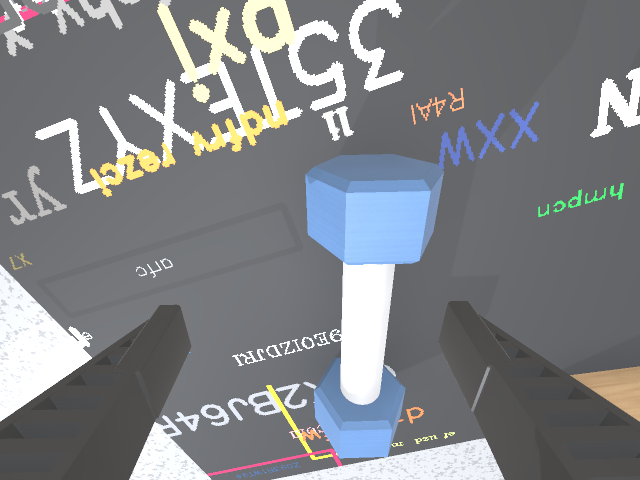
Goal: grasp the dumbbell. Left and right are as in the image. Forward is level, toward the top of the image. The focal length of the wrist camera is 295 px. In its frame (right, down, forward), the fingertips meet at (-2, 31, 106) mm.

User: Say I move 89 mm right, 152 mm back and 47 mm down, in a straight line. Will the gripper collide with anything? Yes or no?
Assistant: Yes
